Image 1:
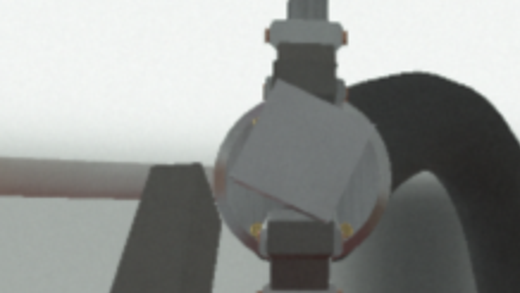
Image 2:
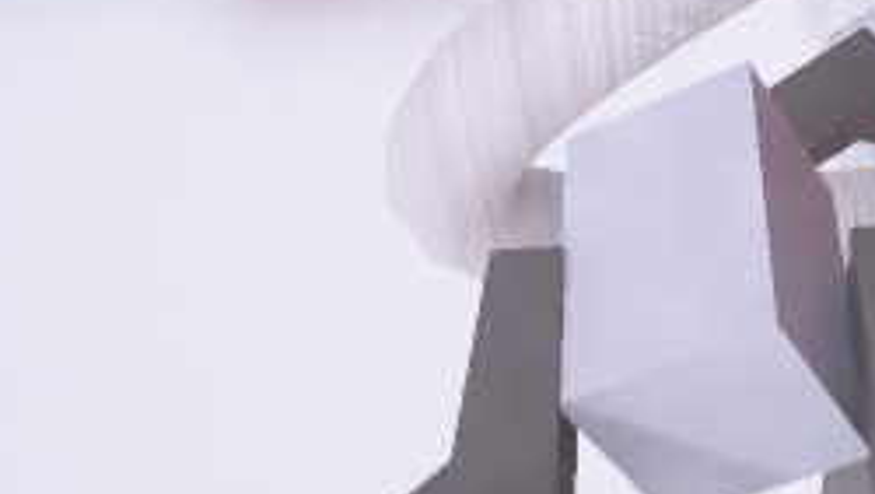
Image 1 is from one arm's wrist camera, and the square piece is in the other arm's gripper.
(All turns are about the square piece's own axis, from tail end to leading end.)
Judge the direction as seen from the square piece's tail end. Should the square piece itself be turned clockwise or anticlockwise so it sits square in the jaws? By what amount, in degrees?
Clockwise, 24°

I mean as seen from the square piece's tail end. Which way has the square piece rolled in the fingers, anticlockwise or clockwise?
Anticlockwise

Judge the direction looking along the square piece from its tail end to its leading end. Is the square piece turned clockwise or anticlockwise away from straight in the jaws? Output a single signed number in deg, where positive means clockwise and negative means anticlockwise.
-24

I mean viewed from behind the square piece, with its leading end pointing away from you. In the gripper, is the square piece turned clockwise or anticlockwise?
Anticlockwise
